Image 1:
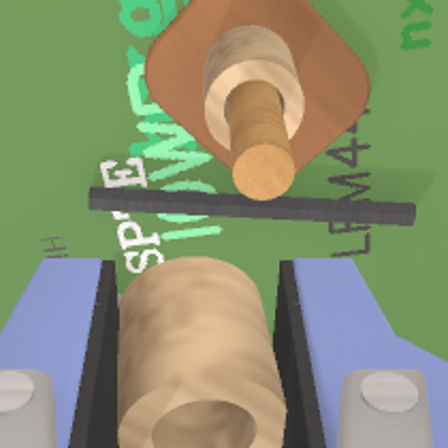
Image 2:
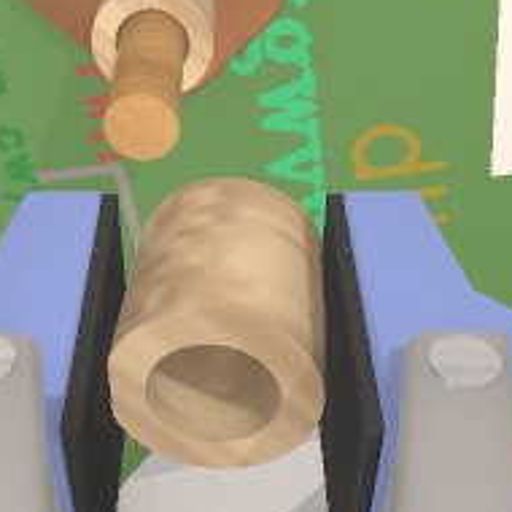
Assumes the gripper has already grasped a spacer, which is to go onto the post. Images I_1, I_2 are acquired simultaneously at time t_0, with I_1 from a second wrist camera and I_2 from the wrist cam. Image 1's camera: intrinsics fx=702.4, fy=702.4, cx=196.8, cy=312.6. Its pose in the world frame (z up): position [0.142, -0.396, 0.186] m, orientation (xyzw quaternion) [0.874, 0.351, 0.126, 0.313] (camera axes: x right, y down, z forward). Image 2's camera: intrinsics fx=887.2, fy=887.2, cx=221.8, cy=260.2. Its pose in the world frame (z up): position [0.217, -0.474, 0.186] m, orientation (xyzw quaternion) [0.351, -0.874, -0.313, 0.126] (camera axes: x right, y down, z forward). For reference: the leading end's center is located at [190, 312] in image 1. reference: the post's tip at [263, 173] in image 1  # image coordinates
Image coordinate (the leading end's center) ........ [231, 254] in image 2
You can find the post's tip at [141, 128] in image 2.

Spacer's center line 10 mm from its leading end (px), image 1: [197, 372]
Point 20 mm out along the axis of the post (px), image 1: [275, 247]
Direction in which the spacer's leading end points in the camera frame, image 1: [-0.09, -0.66, 0.74]
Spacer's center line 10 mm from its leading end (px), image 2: [222, 322]
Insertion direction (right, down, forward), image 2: [0.00, -0.63, 0.77]
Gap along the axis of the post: 29.2 mm
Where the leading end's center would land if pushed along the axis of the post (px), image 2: [229, 103]
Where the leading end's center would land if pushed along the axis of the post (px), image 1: [191, 193]
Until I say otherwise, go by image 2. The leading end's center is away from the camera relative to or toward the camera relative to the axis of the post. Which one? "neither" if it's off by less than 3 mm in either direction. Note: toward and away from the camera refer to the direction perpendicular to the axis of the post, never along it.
Toward
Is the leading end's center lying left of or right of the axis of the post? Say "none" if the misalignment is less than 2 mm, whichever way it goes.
Right
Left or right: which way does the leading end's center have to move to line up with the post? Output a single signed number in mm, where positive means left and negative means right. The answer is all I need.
10.7
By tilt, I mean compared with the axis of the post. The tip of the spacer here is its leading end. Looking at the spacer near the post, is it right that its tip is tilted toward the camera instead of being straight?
No
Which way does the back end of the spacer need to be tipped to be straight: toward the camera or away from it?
The back end needs to be tipped away from the camera.
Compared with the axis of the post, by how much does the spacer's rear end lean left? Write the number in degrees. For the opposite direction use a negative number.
5
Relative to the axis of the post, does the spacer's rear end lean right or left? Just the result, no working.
Left
